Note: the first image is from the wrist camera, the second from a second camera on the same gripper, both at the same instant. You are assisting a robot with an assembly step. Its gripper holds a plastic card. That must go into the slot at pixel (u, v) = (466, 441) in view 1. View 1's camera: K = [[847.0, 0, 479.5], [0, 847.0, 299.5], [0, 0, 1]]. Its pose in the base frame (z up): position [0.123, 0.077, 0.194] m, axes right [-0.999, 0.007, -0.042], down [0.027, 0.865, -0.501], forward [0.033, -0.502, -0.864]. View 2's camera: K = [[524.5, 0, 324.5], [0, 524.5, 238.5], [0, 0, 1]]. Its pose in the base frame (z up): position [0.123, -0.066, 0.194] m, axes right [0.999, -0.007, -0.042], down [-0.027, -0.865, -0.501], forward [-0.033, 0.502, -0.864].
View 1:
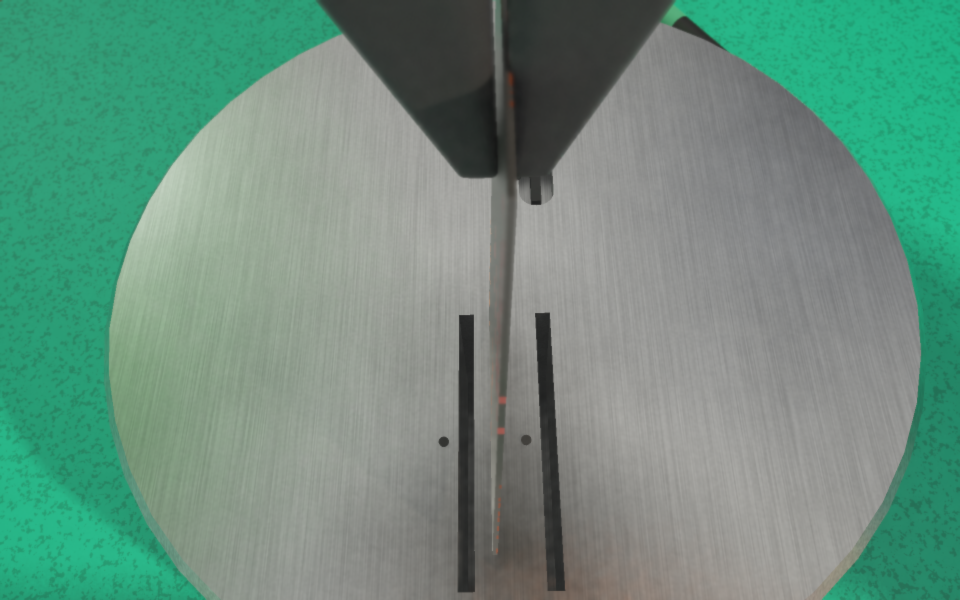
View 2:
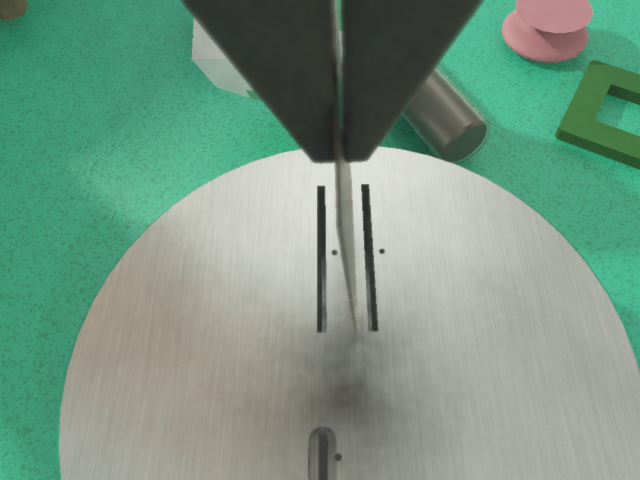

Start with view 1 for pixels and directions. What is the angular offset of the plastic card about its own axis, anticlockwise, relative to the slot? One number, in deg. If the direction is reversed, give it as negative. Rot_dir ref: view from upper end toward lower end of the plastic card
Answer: 0

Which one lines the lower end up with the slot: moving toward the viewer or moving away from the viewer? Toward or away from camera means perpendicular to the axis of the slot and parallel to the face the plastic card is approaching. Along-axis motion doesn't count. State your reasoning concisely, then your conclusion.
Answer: View 1: lower end at [492, 418], slot at [466, 441]
View 2: lower end at [353, 254], slot at [368, 251]
Let g be the gap along the axis, d the offset away from view 1's camera, and s the offset to the right in view 1
s ≈ 5.6 mm
In view 1 it looks 3.5 mm out along the axis: 0.36 g + 0.93 d - 0.04 s = 3.5
In view 2 it looks -1.3 mm out along the axis: 0.48 g - 0.86 d - 0.18 s = -1.3
Solving: g = 3.9 mm, d = 2.5 mm
Final answer: Toward

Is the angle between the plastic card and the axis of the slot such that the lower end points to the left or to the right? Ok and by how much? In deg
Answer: Left, 4 deg

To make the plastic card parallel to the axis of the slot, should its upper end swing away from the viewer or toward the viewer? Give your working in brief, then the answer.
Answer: If it were straight, the plastic card would be seen about 22° from end-on
It's seen about 30° from end-on
Its upper end leans 30 - 22 = 8° away from the viewer, so its lower end points toward the viewer
Final answer: Toward
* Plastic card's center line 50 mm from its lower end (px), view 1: [498, 242]
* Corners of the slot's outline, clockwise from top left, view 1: [459, 315], [473, 314], [474, 592], [457, 592]
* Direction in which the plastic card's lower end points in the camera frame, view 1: [0.00, 0.62, 0.79]
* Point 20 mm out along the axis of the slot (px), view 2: [370, 220]
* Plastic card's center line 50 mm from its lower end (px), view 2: [345, 182]
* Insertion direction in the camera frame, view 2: [0.04, 0.50, 0.86]
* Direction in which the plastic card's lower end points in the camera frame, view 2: [0.09, 0.37, 0.92]
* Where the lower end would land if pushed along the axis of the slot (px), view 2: [353, 260]
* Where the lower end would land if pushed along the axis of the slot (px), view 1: [493, 425]
